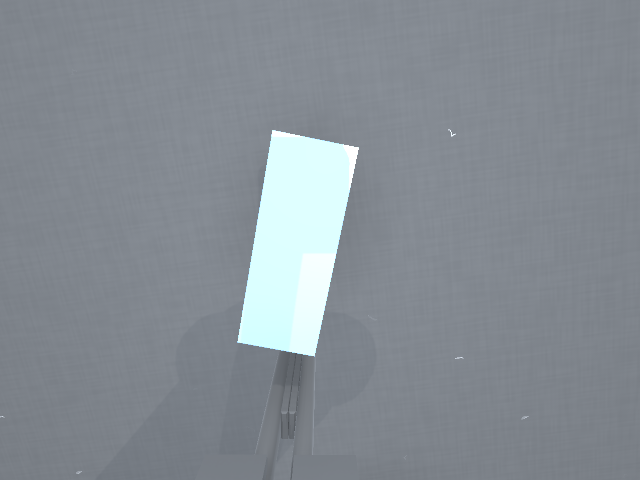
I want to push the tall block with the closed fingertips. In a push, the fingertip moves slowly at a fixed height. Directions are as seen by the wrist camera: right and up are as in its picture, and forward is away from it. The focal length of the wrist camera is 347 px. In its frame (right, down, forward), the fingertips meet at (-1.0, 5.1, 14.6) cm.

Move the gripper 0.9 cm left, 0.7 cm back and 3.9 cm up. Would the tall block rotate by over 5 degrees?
Yes.

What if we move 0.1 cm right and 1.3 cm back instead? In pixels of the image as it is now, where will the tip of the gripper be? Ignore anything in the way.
(297, 372)

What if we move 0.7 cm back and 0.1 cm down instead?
(295, 369)

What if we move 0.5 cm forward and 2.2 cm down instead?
(297, 407)

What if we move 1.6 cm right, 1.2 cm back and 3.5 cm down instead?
(337, 461)

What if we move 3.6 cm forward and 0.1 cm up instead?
(301, 334)
